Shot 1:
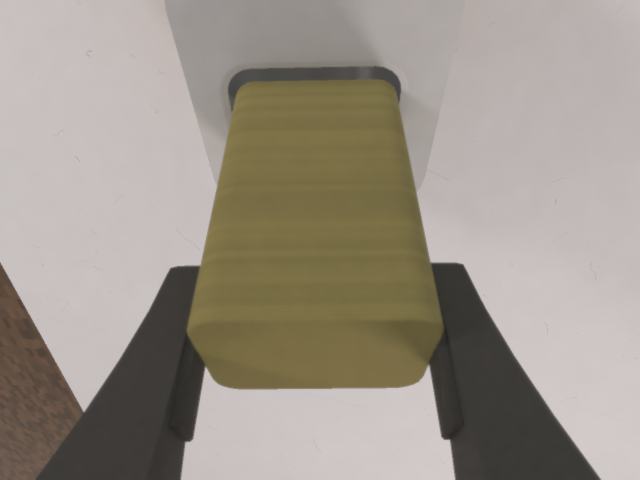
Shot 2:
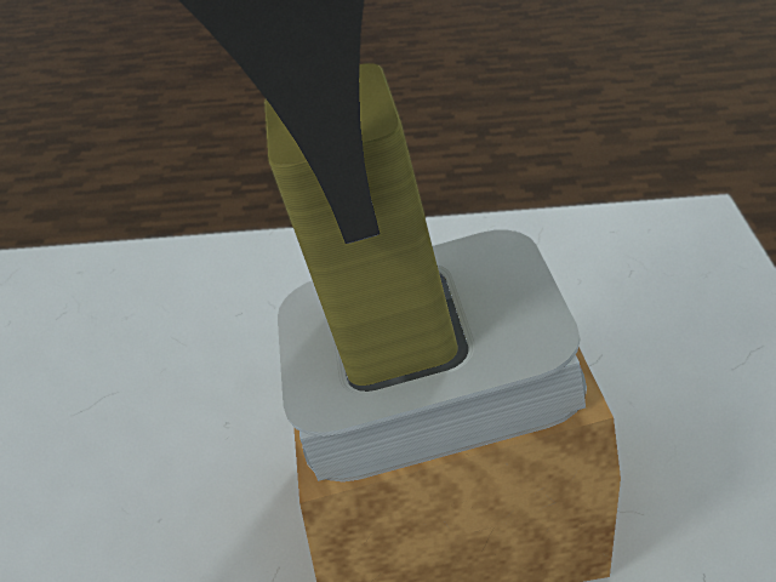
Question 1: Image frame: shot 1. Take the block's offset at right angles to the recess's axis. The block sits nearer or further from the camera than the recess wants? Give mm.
Further, 1.2 mm.
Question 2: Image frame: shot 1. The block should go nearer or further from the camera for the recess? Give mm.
Nearer, 1.2 mm.
